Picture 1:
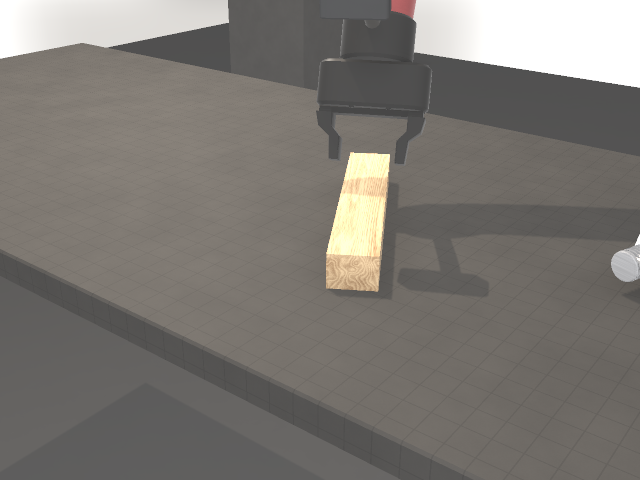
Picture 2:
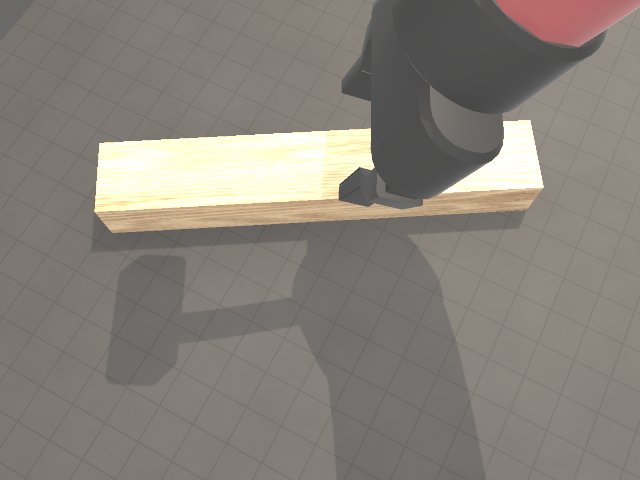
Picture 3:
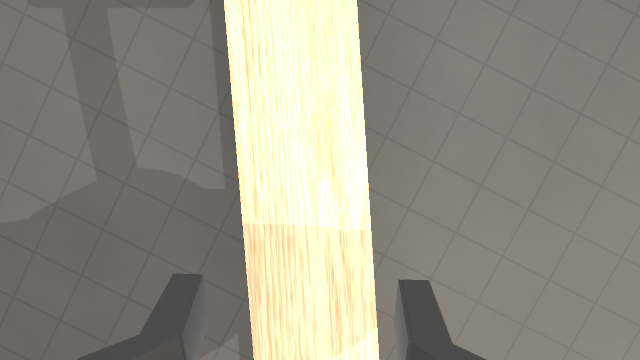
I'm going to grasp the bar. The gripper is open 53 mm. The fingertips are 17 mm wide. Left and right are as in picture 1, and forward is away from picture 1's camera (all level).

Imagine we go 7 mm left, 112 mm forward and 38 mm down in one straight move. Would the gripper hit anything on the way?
Yes.
